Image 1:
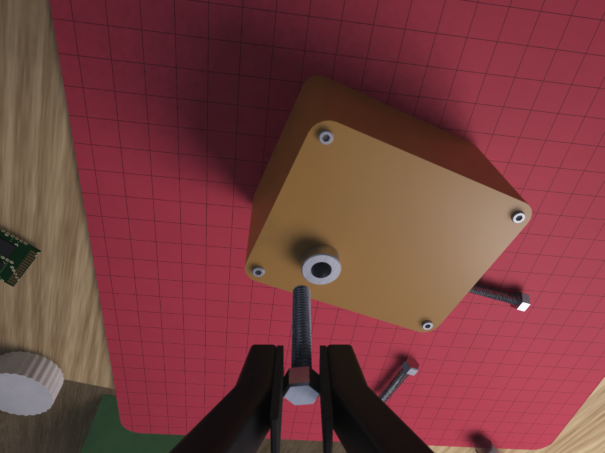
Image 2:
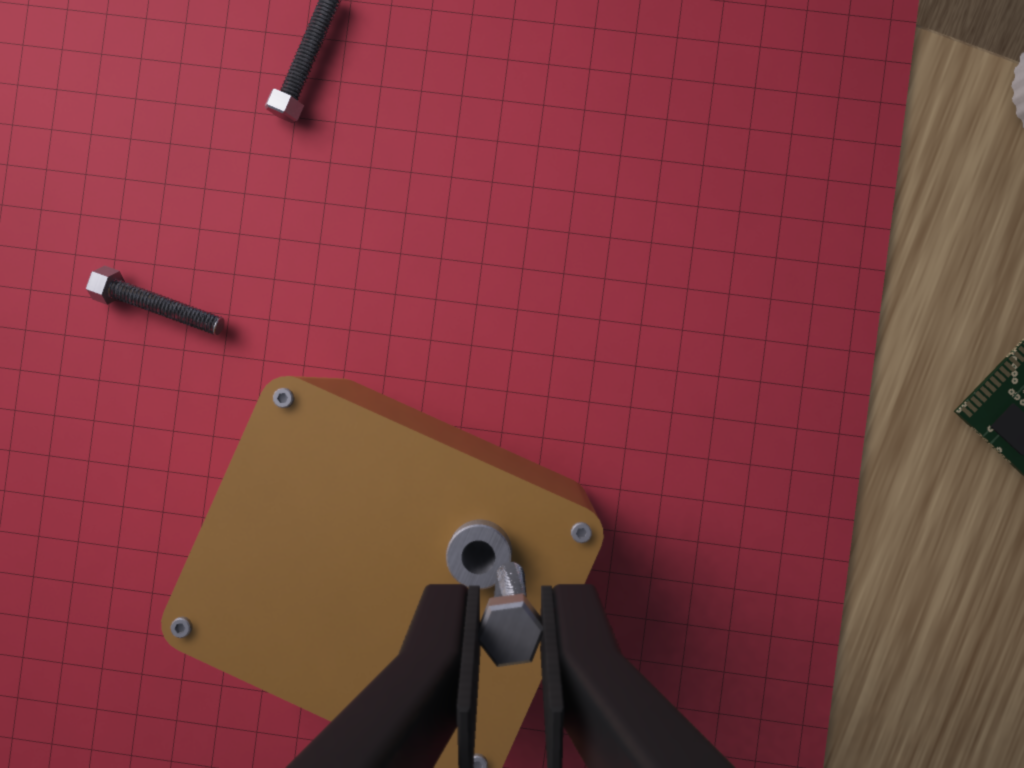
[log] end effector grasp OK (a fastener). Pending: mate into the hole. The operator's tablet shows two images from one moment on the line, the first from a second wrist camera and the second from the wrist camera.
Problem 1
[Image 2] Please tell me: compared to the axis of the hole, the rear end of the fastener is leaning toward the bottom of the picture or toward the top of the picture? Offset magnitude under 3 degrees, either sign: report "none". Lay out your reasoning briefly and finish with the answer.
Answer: Tip at (510, 575)
30 mm back along its center line: (510, 617)
If it were straight, that would be at (505, 621)
The difference has a component of 4.1 px toward the top of the picture
At about 6.05 px/mm, that's 4.1 / 6.05 = 0.7 mm
Its rear end leans asin(0.7 / 30) = 1° that way, so its tip points toward the bottom of the picture
=> none
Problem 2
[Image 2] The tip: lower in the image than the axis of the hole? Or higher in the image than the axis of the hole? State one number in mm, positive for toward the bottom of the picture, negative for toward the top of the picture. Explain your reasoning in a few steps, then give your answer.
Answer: Tip at (510, 575), hole at (478, 557)
Gap along the axis ≈ 11.9 mm
Pushed straight in, it lands at (511, 562)
Its miss has a component of 4.5 px toward the bottom of the picture
Scale that way ≈ 4.51 px/mm
Offset = 4.5 / 4.51 = 1.0 mm
=> 1.0
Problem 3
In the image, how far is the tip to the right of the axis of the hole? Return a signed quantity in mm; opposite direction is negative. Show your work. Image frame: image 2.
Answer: Tip at (510, 575), hole at (478, 557)
Gap along the axis ≈ 11.9 mm
Pushed straight in, it lands at (511, 562)
Its miss has a component of 33.6 px to the right
Scale that way ≈ 4.5 px/mm
Offset = 33.6 / 4.5 = 7.5 mm
=> 7.5
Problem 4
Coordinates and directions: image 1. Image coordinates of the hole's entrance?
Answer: (321, 270)
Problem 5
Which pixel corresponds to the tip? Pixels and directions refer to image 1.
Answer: (301, 290)
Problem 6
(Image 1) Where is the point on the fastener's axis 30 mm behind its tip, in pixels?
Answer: (301, 365)
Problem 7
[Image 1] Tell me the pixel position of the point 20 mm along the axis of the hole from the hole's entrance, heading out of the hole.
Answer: (325, 309)
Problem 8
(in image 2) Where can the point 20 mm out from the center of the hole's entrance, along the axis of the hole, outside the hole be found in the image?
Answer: (470, 580)
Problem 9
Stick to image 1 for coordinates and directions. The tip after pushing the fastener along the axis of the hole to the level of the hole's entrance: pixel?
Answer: (300, 268)
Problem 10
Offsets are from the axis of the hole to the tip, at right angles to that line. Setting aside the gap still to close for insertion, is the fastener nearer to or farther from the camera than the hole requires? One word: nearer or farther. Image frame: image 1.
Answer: nearer
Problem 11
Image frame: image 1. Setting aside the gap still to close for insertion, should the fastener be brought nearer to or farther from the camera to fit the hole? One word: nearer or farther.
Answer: farther
